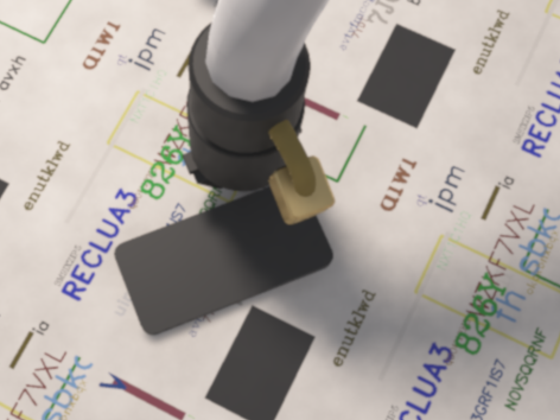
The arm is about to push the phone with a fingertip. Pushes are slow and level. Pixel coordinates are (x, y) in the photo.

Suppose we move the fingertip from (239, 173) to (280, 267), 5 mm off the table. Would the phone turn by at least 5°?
Yes.

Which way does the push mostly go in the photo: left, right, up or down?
down
